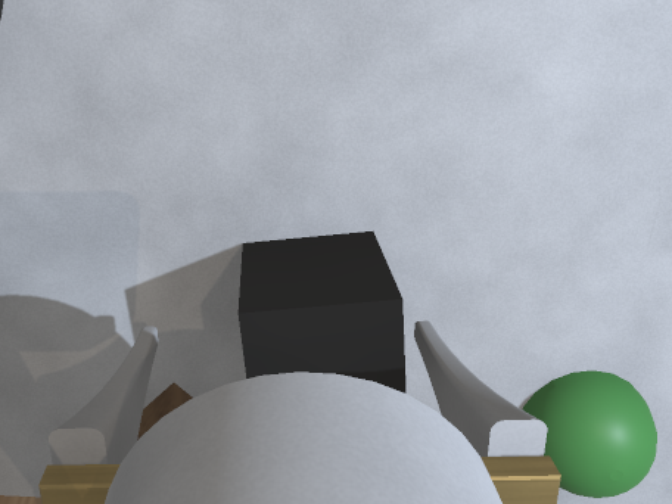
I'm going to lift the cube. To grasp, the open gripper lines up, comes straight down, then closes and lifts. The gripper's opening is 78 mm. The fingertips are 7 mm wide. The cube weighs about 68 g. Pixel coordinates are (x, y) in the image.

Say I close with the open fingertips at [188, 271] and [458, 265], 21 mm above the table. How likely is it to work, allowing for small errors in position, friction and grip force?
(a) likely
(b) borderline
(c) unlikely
b
